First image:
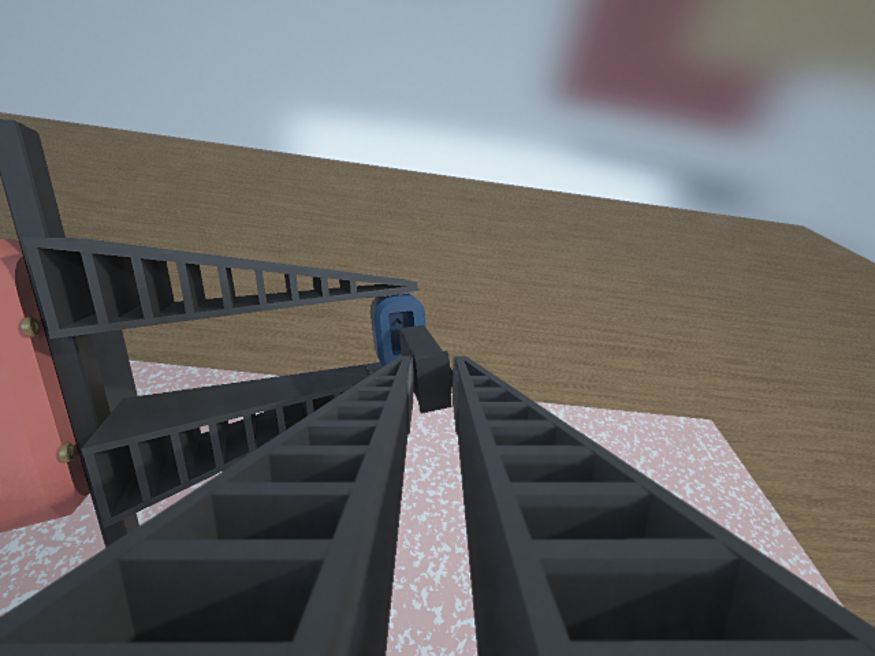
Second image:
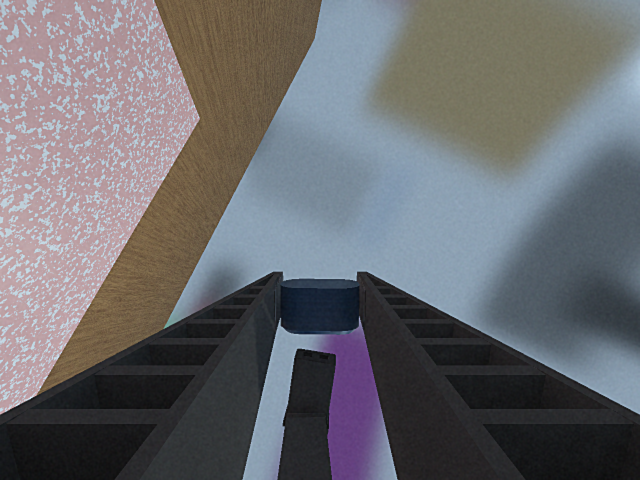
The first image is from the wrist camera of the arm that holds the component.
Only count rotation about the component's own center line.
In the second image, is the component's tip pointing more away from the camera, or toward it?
toward

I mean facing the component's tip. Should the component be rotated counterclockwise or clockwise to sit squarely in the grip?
counterclockwise

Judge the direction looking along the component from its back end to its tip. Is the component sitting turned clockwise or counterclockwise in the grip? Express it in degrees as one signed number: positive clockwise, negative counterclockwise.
-4

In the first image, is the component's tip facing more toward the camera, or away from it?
away
